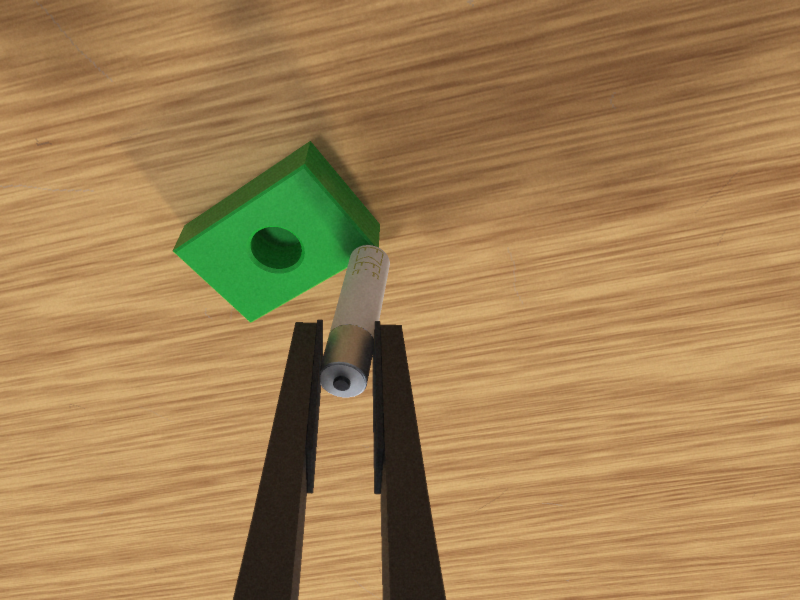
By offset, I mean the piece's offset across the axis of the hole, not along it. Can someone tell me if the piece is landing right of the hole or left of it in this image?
It's landing right of it.

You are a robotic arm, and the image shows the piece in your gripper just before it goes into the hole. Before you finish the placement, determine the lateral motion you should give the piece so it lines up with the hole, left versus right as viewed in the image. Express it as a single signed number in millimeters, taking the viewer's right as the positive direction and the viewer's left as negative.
-24.5 mm

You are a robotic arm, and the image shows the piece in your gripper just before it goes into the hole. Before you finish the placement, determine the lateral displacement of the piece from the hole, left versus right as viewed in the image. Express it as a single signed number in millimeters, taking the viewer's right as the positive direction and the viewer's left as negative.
+24.5 mm

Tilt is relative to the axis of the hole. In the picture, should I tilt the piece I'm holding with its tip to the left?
Yes

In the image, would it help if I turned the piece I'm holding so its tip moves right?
No

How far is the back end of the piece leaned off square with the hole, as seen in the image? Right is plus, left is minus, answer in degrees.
-5°
